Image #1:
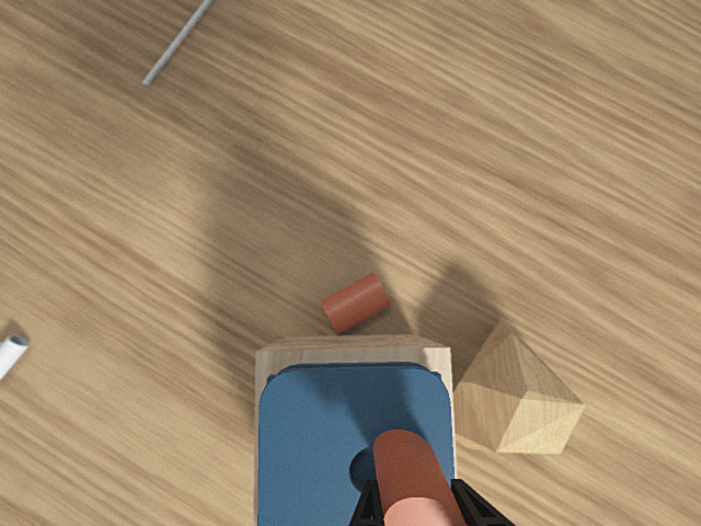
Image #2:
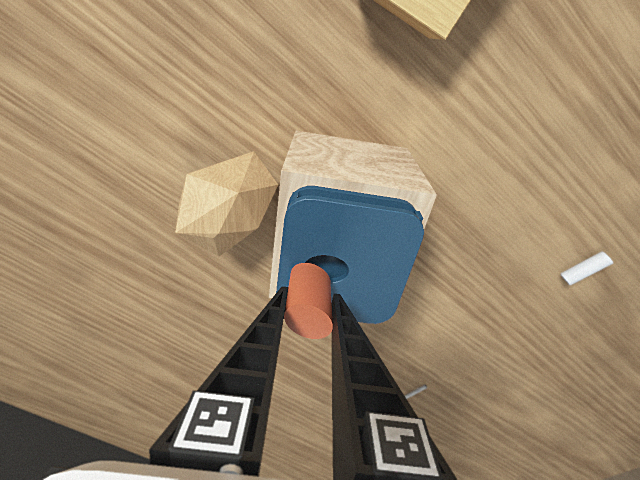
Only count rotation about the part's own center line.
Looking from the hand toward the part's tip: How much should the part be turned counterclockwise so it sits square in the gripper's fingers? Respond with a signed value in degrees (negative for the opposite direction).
24.3
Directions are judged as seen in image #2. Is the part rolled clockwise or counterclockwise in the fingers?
Clockwise
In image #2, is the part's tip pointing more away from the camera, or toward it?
Away
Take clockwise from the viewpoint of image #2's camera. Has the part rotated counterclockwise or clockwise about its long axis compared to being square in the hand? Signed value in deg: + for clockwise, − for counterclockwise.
24.3
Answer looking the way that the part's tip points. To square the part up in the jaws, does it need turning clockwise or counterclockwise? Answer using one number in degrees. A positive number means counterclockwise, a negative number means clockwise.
24.3
